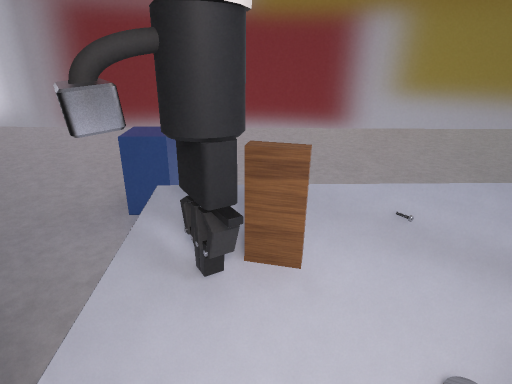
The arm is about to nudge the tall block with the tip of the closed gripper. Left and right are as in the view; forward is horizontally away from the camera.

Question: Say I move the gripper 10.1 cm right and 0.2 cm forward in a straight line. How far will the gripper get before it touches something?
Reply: About 3.4 cm
